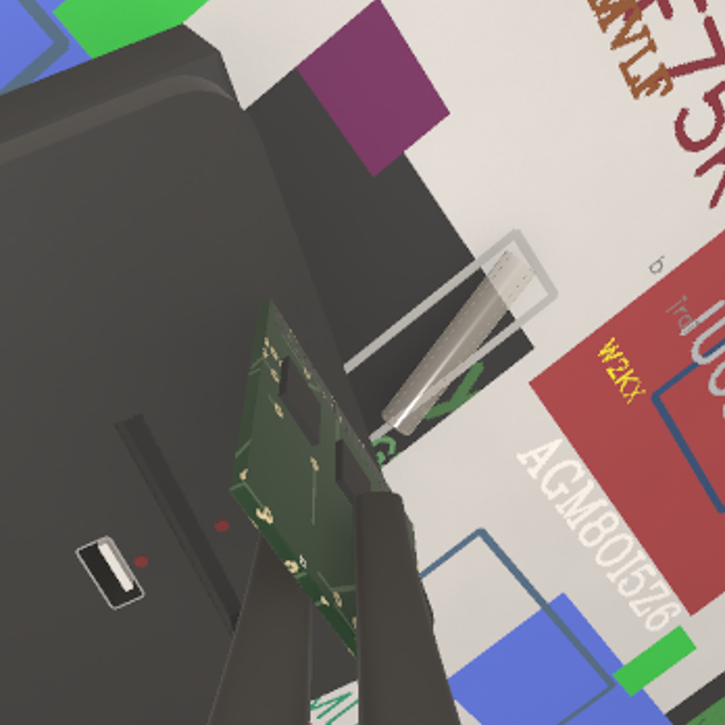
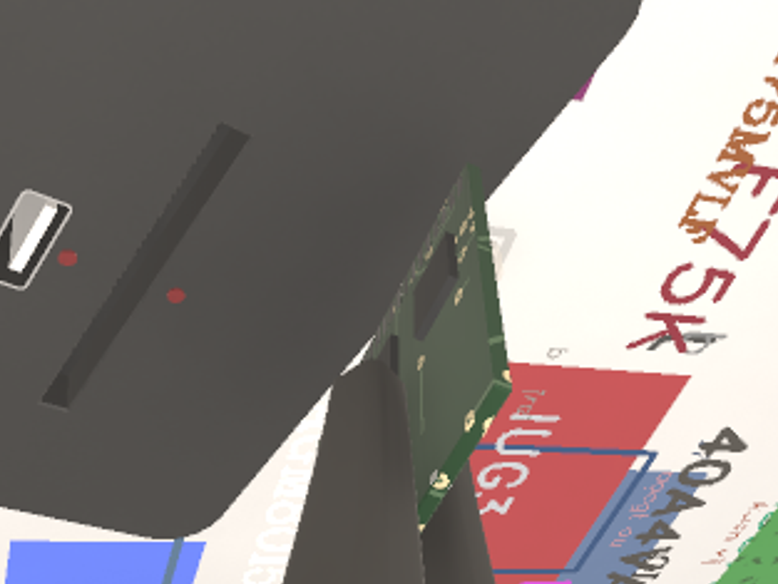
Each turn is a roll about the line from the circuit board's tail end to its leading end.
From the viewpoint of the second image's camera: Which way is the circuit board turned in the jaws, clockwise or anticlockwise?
anticlockwise
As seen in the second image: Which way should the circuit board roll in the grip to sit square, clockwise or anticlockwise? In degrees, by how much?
clockwise, 28°
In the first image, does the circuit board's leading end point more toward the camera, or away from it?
away
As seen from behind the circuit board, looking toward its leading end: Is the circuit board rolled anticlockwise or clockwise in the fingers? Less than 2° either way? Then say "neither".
anticlockwise
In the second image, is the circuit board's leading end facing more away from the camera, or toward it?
away
